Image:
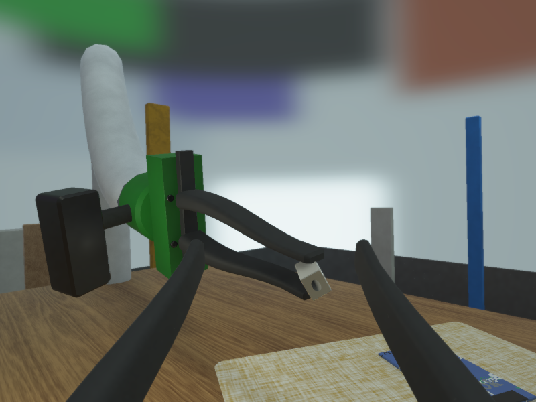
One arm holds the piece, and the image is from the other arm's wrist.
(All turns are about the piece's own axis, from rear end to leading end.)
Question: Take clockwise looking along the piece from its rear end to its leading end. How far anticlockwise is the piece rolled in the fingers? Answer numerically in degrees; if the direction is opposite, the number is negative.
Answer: -29
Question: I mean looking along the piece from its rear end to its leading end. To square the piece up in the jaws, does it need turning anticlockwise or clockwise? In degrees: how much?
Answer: Anticlockwise, 29°
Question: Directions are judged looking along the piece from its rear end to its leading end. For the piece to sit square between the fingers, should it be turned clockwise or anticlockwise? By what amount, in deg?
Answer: Anticlockwise, 29°
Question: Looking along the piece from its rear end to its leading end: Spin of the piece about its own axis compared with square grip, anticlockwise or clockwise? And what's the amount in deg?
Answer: Clockwise, 29°
